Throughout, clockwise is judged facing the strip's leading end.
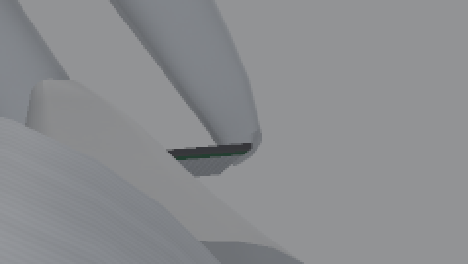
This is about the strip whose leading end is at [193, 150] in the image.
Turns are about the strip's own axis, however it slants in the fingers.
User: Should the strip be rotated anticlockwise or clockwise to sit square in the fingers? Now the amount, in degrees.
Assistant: Anticlockwise, 27 degrees
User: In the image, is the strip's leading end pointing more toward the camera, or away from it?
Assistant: Toward
